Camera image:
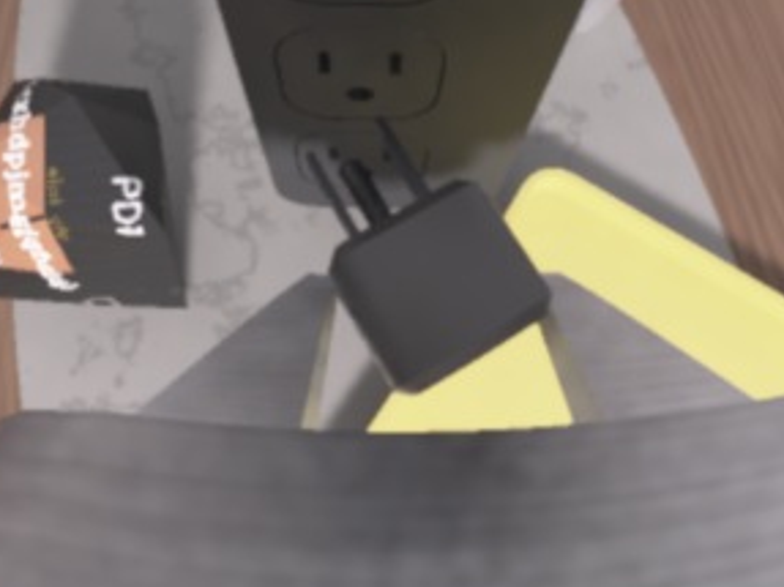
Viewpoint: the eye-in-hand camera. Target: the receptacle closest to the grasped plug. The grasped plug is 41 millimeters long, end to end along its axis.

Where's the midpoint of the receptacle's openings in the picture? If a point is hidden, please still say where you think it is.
x=359, y=78

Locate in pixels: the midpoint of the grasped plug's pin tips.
x=346, y=153

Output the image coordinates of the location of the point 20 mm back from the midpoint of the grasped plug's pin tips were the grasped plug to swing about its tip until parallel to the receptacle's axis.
x=342, y=265

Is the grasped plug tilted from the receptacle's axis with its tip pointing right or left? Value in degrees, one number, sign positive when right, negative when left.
-31

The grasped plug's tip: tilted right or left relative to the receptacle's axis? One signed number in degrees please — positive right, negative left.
-31

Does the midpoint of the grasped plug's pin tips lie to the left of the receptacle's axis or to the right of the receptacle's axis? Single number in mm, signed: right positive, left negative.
-2.0
